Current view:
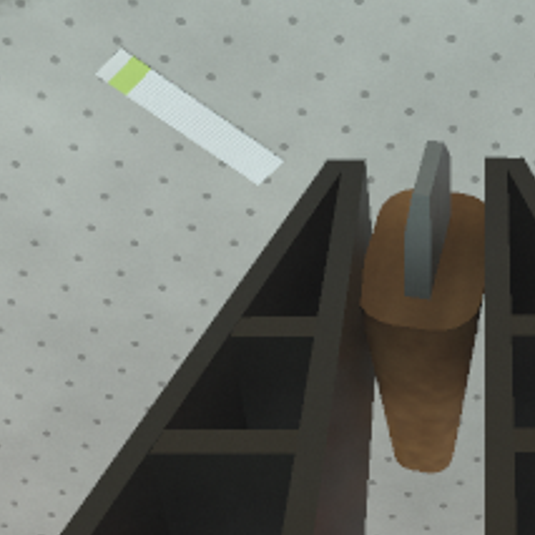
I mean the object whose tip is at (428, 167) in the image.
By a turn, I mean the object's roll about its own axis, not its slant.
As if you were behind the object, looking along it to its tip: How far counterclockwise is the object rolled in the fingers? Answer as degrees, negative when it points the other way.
+9
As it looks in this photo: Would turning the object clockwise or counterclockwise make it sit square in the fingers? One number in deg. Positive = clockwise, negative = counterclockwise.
-9
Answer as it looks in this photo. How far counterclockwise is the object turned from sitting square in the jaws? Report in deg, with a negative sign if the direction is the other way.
-9
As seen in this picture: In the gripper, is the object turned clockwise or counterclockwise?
Clockwise
